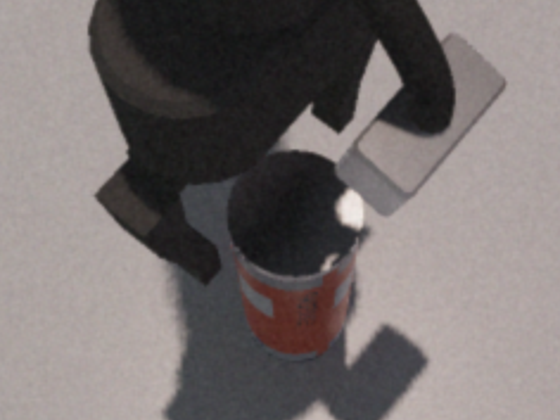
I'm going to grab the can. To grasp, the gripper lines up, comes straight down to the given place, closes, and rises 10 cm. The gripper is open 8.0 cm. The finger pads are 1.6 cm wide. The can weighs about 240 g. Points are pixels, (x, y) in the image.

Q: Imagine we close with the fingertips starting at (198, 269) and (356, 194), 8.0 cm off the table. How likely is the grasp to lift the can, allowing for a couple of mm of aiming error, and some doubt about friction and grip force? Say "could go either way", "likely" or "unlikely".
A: could go either way
